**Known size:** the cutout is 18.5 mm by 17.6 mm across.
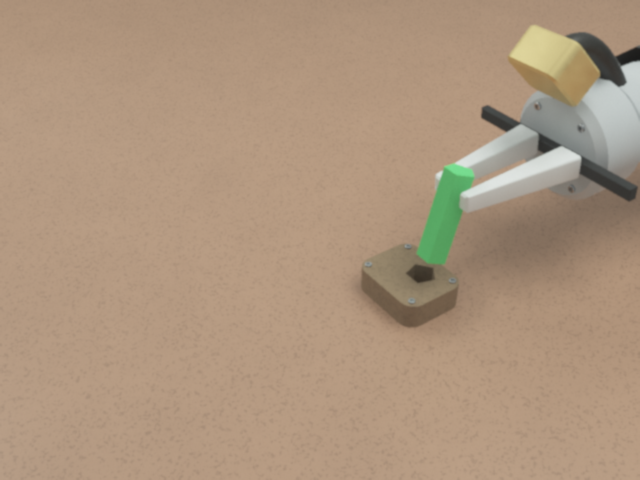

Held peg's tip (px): [431, 257]
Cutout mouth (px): [421, 273]
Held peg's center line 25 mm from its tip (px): [443, 220]
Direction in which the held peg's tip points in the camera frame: [-0.21, 0.87, 0.45]
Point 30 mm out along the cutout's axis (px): [425, 234]
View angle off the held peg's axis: 64 degrees
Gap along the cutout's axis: 19 mm
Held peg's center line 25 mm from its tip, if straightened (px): [435, 223]
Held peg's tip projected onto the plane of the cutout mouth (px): [428, 282]
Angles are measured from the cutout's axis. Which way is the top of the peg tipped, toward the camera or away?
away
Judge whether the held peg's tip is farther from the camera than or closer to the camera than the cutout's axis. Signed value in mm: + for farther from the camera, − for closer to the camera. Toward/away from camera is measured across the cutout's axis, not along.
-7
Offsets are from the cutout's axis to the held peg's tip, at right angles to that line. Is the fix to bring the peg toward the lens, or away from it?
Away from the lens, 7 mm.
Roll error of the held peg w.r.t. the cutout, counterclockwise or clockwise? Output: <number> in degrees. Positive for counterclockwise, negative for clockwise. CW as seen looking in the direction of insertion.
-4
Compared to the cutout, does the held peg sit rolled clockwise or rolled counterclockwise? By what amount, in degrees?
4 degrees clockwise
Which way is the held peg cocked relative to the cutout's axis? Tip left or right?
Left
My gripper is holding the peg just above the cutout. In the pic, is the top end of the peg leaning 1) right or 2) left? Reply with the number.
1
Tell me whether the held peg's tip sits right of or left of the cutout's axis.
Right
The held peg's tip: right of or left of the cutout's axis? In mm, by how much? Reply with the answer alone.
5 mm right
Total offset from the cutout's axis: 9 mm
